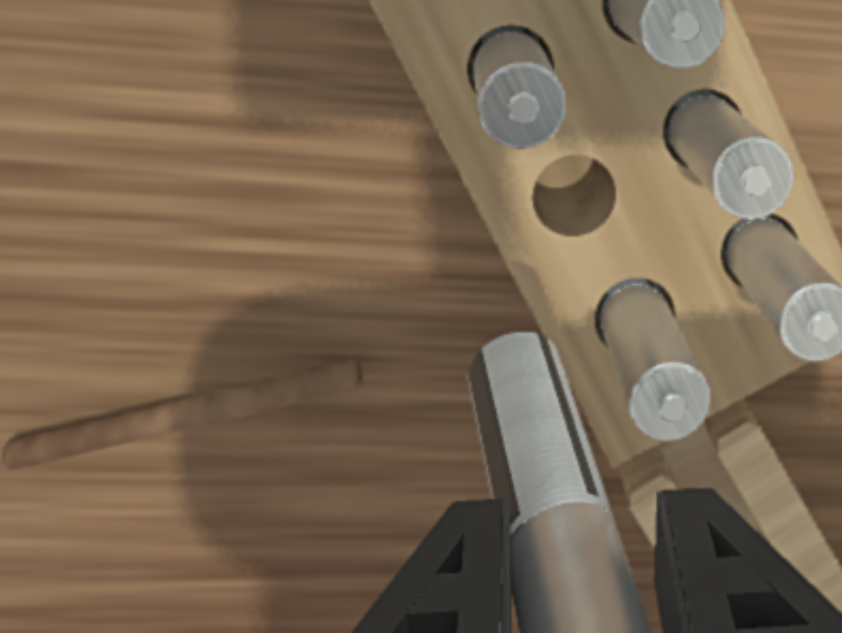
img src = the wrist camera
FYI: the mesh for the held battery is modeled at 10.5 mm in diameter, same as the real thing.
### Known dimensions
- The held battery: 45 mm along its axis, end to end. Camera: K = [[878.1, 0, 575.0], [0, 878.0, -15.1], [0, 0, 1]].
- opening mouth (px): x=574, y=195
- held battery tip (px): x=513, y=366
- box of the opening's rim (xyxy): [532, 154, 616, 236]
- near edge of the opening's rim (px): x=565, y=156
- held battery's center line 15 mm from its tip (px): x=544, y=480
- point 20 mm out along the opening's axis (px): x=596, y=251
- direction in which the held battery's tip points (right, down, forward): [-0.26, -0.36, 0.90]
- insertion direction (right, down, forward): [-0.14, -0.11, 0.98]
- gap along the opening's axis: 29.3 mm
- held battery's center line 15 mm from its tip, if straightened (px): x=523, y=449
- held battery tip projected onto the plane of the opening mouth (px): x=500, y=258

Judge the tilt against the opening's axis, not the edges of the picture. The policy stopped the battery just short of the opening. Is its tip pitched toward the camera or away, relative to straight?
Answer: Its tip is pitched toward the camera.

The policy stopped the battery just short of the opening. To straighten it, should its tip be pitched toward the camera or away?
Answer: Its tip should be pitched away from the camera.

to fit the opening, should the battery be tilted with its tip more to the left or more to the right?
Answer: right

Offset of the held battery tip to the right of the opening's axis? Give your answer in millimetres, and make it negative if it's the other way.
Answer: -12.7

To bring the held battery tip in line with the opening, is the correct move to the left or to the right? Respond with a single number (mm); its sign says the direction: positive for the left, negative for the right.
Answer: -12.7

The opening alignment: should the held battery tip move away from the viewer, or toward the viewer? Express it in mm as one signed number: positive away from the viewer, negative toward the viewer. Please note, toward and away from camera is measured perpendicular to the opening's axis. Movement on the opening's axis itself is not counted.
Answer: -6.4

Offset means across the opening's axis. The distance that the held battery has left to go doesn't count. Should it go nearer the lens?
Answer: Yes
